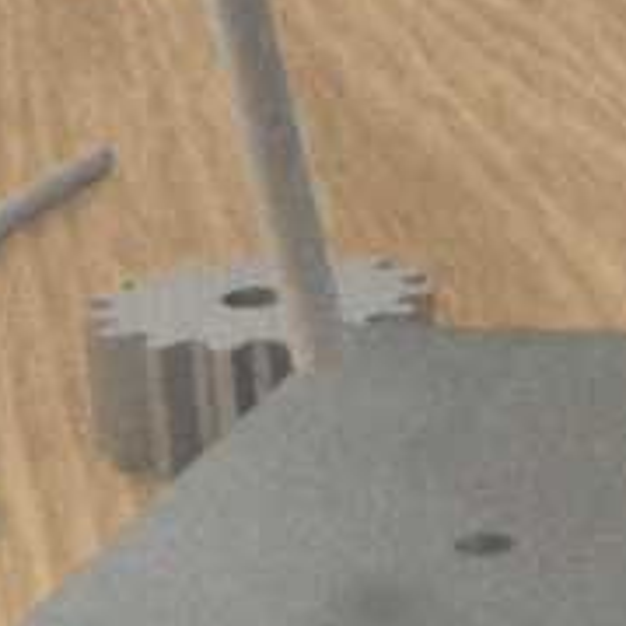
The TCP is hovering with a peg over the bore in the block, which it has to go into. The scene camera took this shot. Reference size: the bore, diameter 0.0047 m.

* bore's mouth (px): (485, 544)
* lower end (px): (322, 357)
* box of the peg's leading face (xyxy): [293, 344, 350, 370]
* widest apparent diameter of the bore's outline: 62 px
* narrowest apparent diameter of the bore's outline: 22 px
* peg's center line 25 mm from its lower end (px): (243, 31)
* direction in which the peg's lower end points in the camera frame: [0.16, 0.88, 0.45]
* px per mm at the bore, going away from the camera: 4.7
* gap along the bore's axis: 15.5 mm
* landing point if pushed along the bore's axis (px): (339, 557)
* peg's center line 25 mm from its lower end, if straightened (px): (292, 16)
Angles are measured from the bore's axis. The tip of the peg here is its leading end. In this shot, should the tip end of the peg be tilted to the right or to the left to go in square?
It should be tilted to the left.
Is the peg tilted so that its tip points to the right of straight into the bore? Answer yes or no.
yes
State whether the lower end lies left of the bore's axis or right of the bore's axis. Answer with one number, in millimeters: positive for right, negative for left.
-10.9
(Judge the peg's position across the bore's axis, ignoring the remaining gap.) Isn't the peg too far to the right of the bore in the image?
No
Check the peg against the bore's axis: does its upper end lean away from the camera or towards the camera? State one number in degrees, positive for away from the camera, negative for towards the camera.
-6
